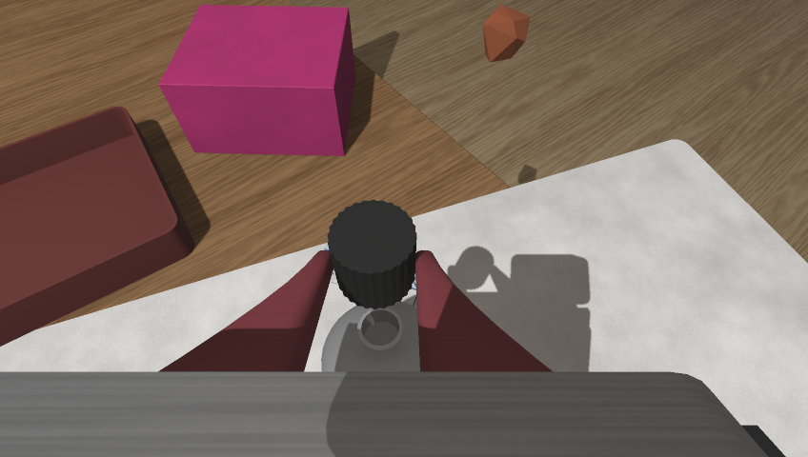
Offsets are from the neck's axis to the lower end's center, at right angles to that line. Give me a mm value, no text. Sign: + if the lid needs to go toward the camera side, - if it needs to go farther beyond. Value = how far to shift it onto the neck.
-4.5
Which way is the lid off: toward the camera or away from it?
Toward the camera, 4.5 mm.
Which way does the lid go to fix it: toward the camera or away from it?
Away from the camera, 4.5 mm.
